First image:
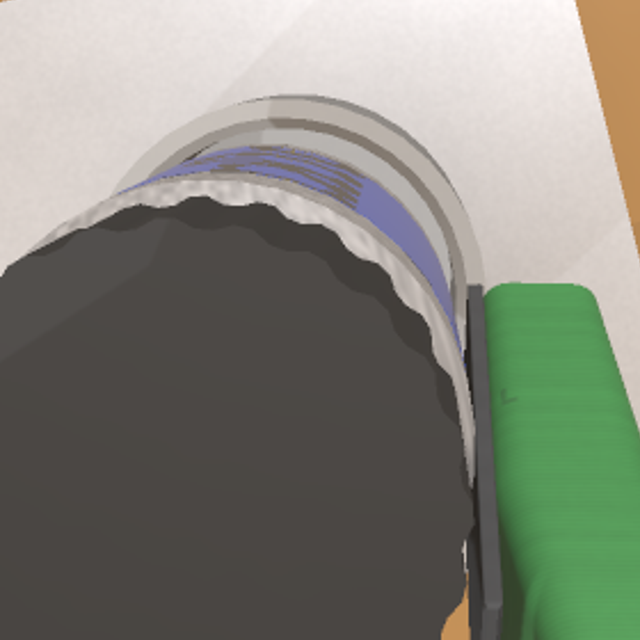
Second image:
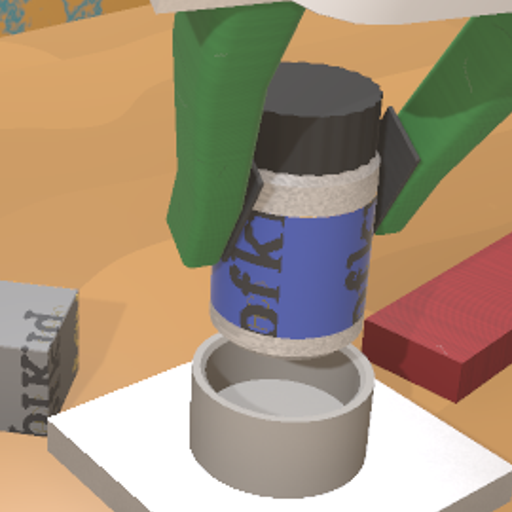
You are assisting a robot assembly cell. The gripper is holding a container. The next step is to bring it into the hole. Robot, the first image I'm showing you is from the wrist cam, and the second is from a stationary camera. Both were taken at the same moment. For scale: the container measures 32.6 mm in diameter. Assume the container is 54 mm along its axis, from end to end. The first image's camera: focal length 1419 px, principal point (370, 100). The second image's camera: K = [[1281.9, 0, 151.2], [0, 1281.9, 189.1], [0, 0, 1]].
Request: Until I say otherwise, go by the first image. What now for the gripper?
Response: It's lined up and straight, so push it straight in.
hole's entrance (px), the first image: (283, 302)
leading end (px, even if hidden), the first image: (269, 324)
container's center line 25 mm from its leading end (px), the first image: (237, 389)
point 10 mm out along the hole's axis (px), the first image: (274, 321)
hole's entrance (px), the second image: (282, 368)
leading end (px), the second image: (285, 323)
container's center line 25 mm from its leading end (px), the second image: (293, 218)
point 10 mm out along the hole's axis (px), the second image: (286, 329)
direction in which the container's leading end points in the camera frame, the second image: [-0.02, 0.91, 0.42]
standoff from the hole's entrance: 11.5 mm
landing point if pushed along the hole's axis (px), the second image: (281, 369)
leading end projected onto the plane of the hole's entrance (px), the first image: (280, 302)
